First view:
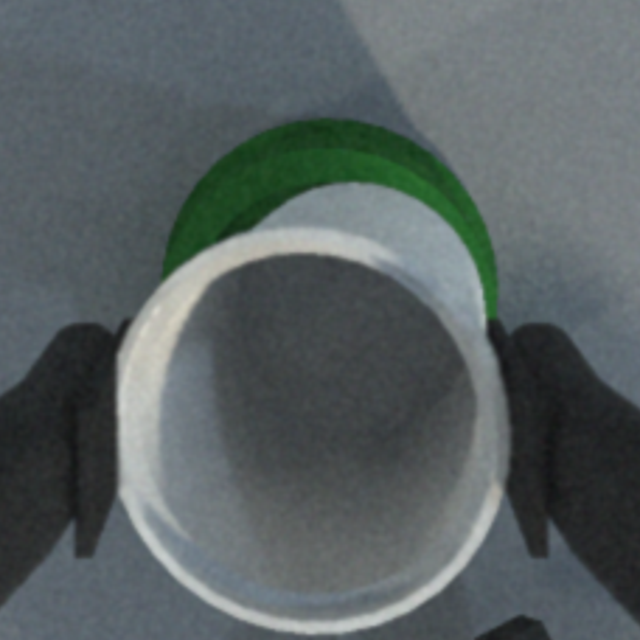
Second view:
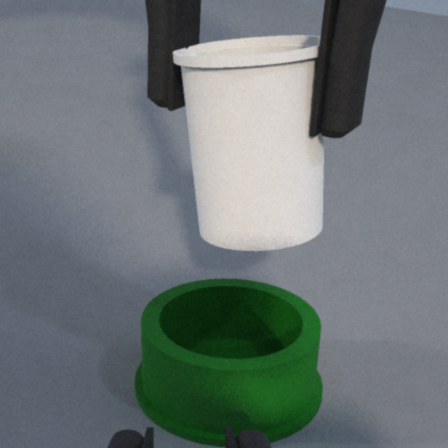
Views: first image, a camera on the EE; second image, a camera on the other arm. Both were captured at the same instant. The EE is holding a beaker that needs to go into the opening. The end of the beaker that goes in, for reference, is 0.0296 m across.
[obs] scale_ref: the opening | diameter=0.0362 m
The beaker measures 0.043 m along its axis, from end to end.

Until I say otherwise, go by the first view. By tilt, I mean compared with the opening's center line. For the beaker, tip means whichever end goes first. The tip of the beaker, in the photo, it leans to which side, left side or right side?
right

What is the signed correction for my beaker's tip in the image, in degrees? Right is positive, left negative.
-6°

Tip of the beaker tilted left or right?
Right

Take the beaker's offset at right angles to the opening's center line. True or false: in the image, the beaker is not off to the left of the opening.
True

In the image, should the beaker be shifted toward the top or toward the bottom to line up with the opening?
Toward the bottom

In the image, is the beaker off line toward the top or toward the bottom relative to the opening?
Toward the top
